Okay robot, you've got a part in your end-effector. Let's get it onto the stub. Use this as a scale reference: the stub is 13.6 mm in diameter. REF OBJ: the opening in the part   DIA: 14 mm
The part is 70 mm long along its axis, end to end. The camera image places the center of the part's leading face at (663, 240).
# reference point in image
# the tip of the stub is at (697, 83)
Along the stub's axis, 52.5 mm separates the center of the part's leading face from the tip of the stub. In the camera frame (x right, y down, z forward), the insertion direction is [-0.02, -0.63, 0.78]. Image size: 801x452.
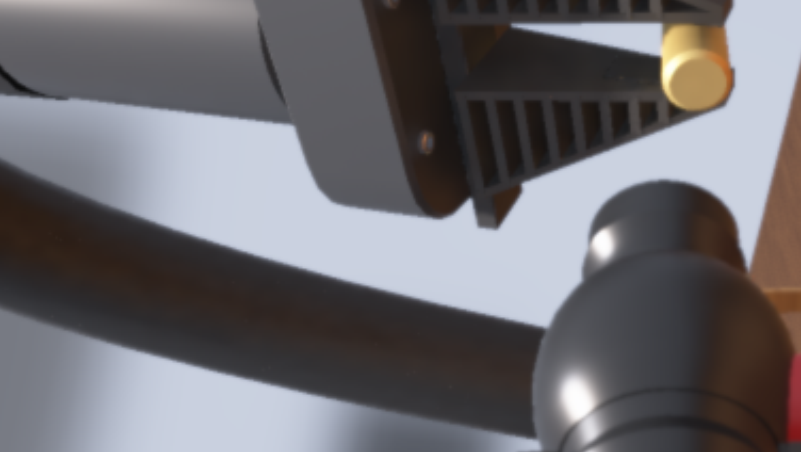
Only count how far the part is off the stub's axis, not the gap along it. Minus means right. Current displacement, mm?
7.2 mm

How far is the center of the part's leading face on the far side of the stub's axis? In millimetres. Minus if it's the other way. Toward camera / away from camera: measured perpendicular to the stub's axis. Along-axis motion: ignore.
-3.2

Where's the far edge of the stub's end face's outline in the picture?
(698, 108)

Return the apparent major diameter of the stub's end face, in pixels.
58 px

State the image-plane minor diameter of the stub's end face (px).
50 px

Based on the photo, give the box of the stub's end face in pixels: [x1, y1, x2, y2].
[669, 58, 726, 108]

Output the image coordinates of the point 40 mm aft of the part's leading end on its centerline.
(668, 436)

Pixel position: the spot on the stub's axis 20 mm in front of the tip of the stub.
(702, 140)

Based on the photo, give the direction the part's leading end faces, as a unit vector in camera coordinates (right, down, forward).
[-0.02, -0.63, 0.78]

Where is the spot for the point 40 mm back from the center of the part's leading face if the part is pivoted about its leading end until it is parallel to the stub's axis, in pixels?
(668, 436)

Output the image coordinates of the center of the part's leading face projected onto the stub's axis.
(711, 253)

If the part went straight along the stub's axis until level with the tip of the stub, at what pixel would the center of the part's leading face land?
(659, 71)
